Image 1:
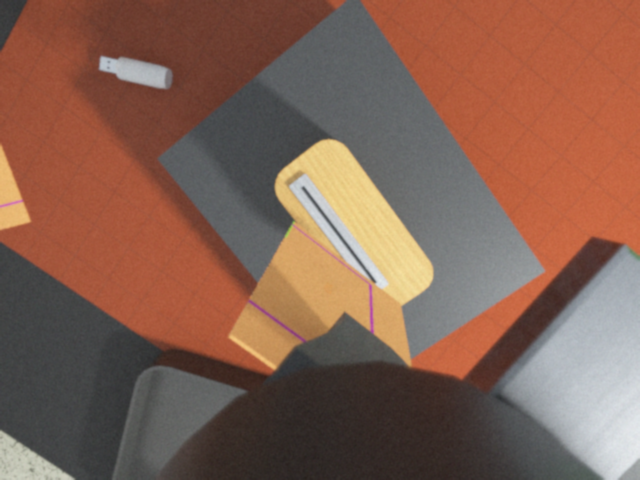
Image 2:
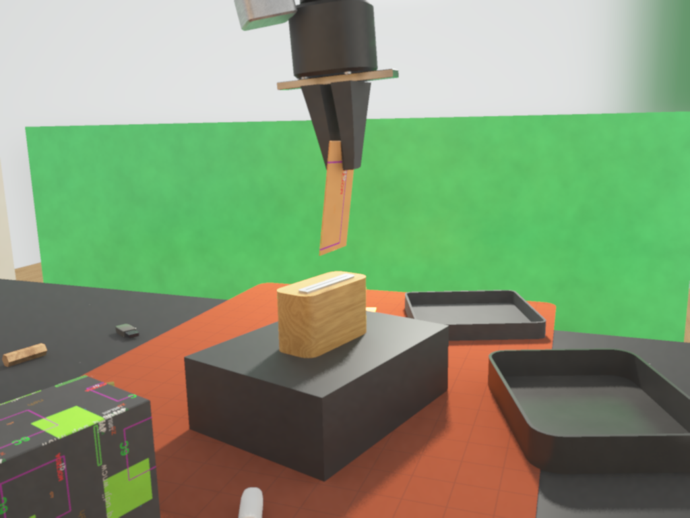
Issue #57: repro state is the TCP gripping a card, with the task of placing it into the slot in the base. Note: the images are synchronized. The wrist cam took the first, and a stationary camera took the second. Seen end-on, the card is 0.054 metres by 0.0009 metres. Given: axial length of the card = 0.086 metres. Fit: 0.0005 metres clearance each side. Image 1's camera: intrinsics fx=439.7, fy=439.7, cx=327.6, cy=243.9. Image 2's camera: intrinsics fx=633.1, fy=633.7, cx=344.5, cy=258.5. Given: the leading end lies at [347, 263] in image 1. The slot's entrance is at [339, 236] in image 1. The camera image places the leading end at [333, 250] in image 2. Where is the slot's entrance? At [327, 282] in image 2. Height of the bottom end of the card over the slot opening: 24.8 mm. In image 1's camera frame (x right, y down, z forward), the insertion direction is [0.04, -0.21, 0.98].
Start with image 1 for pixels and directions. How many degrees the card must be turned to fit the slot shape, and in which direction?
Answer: 14.3° clockwise

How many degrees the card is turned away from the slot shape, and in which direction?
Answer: 14.3° counterclockwise

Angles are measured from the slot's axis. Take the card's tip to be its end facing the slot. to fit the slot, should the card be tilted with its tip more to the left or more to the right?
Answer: left

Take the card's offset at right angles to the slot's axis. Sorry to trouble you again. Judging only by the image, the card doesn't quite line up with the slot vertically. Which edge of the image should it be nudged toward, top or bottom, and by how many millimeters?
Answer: Top, 6.3 mm

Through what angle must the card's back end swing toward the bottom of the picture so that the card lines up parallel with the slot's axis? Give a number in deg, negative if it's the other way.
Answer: -6.2

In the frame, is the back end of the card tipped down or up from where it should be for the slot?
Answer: down
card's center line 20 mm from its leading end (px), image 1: [345, 284]
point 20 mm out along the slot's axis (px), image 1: [339, 245]
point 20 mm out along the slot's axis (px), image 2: [326, 257]
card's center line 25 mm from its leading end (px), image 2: [336, 219]
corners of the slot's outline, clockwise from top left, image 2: [305, 289], [346, 275], [348, 275], [307, 289]
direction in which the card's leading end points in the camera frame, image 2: [-0.10, 0.97, 0.21]
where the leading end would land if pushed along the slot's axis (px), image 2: [333, 280]
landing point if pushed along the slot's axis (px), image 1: [347, 249]

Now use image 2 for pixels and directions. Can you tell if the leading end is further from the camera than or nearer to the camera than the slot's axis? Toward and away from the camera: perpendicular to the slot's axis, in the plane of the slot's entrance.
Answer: further

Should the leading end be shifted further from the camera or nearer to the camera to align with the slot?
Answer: nearer

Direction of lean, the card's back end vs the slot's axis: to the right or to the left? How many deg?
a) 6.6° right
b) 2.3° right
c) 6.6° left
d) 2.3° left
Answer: a

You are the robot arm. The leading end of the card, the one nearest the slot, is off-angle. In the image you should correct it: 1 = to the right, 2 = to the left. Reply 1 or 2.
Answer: 1
